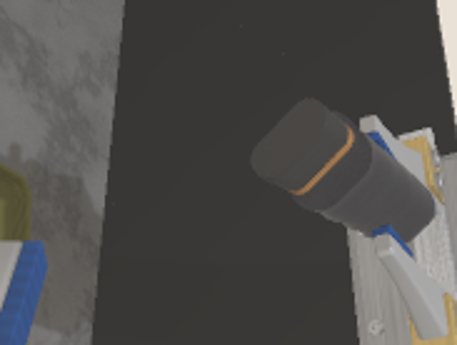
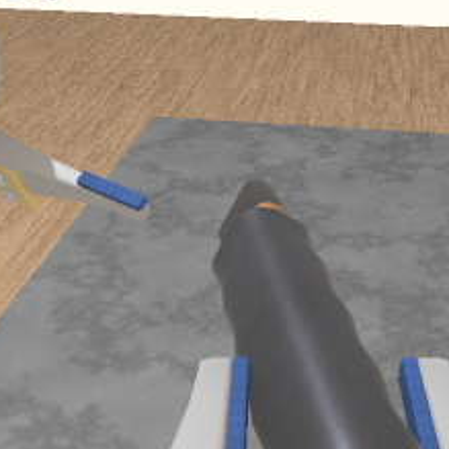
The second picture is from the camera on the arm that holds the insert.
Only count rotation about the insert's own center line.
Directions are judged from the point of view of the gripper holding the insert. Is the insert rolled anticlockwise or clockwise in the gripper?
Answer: Clockwise
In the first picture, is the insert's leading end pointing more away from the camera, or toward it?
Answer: Toward
